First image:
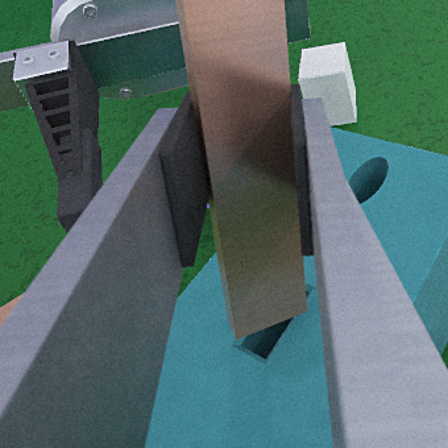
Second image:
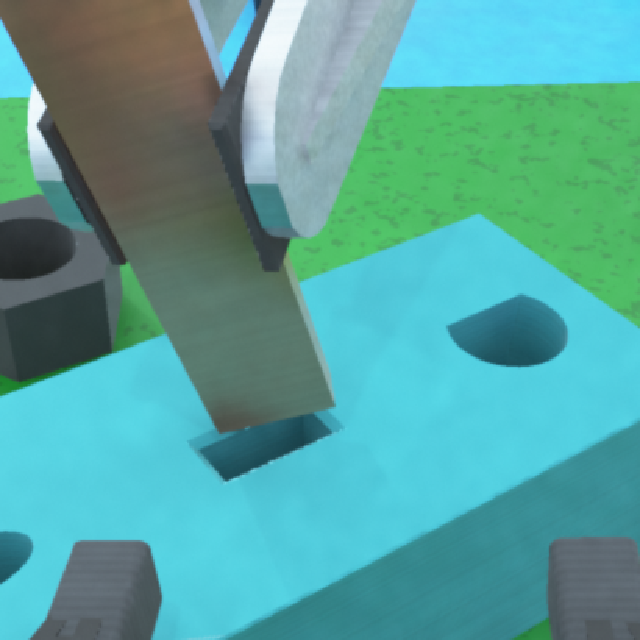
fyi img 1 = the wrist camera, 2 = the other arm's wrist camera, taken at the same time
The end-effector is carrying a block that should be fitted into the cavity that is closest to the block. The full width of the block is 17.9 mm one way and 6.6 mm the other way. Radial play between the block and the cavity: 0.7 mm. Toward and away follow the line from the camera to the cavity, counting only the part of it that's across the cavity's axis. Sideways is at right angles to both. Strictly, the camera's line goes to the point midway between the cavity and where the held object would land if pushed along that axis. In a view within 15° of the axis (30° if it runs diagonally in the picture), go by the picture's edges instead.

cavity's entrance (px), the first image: (274, 315)
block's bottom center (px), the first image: (267, 316)
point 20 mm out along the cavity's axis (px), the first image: (249, 270)
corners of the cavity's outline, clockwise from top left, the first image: (283, 278), (308, 289), (264, 357), (238, 342)
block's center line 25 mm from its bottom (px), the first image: (257, 230)
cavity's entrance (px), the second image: (266, 434)
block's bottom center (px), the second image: (275, 403)
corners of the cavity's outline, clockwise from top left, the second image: (197, 443), (304, 396), (333, 426), (225, 475)
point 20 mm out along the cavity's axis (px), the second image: (267, 330)
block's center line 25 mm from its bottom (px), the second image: (226, 292)
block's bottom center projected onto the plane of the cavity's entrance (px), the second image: (274, 424)
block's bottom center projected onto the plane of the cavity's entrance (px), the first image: (272, 325)

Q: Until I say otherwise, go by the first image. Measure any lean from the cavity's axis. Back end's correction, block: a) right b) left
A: b

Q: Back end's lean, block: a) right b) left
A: a

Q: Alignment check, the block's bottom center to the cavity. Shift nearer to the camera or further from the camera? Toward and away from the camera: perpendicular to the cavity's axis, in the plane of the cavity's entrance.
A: further

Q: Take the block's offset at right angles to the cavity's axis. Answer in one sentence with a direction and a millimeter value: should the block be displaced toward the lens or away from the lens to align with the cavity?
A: It should be displaced 2.1 mm away from the lens.

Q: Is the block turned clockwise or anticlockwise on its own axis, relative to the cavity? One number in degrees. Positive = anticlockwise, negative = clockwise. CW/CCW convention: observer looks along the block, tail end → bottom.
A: -29

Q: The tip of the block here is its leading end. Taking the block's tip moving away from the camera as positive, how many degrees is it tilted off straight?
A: -9°

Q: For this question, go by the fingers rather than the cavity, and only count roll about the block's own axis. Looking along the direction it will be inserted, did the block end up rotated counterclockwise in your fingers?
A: Yes

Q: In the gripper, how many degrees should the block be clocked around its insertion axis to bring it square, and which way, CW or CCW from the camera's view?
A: 22° CW

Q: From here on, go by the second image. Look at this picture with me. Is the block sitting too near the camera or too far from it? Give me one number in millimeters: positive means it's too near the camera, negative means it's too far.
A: -2.2 mm

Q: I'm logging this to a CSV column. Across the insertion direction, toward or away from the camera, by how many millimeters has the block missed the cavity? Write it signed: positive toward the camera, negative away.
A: -2.2

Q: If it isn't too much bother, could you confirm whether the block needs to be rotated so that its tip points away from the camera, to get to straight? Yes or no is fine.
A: No

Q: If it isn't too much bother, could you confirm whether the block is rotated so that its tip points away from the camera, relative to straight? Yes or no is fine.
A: Yes
